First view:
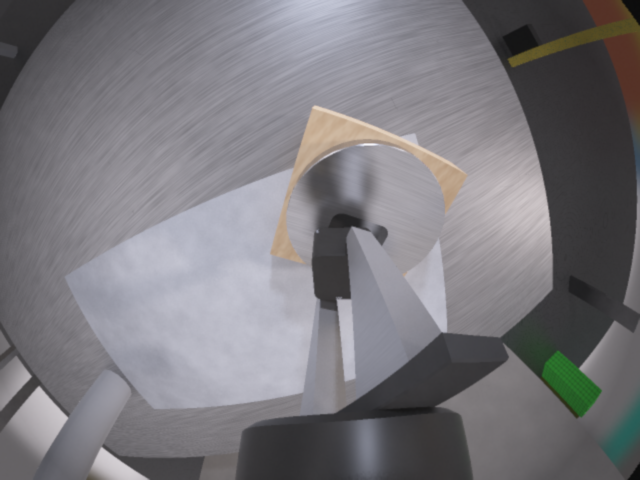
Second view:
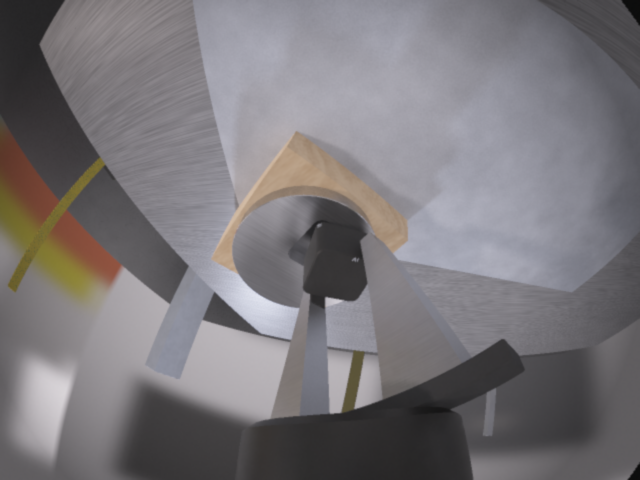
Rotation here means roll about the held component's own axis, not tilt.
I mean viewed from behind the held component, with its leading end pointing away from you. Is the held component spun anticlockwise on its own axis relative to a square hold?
yes
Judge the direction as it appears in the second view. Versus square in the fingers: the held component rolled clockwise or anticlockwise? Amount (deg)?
anticlockwise, 21°
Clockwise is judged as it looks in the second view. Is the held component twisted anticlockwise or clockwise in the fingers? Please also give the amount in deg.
anticlockwise, 21°
